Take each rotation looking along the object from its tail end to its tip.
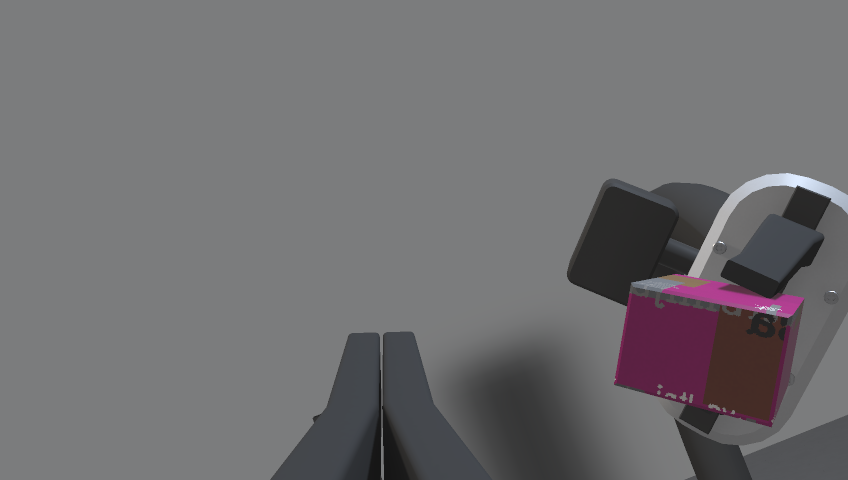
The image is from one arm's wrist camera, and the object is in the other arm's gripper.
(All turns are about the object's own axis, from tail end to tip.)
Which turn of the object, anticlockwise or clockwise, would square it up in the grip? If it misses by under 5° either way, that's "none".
anticlockwise

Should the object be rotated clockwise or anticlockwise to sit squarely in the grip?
anticlockwise
